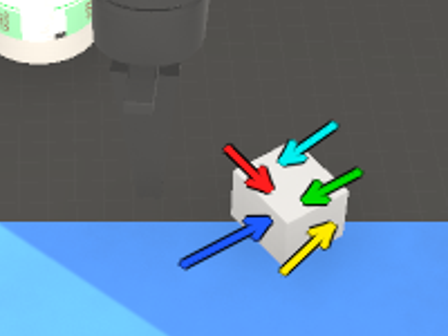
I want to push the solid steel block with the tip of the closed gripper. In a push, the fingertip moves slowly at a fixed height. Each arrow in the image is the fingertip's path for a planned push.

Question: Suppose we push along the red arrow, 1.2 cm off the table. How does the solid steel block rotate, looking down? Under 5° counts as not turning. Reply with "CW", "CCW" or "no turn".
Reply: no turn
